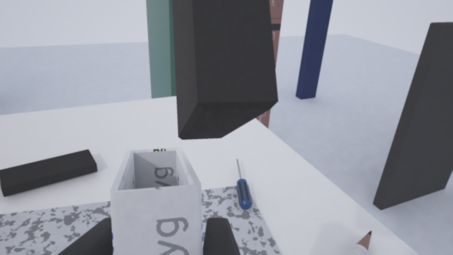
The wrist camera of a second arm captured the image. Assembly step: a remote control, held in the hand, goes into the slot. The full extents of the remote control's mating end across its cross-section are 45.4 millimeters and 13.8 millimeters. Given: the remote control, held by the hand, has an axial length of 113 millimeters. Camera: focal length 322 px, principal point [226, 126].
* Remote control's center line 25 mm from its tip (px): [208, 27]
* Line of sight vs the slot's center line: 77 degrees
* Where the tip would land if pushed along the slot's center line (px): [215, 179]
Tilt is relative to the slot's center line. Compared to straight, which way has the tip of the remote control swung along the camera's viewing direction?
Toward the camera
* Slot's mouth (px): [155, 163]
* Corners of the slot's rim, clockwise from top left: [133, 150], [175, 148], [190, 183], [121, 189]
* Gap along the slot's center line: 12 mm
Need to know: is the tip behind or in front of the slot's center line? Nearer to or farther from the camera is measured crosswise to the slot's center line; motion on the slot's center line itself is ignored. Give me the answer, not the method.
In front
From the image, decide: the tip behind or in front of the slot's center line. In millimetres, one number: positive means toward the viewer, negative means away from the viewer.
20
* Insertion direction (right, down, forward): [0.01, 0.99, 0.11]
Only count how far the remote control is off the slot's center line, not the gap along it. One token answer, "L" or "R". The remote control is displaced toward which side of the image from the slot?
R
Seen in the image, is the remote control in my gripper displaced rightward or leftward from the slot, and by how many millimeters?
Rightward, 16 mm
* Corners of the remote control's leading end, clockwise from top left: [203, 110], [270, 108], [221, 138], [182, 139]
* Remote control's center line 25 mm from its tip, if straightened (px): [212, 17]
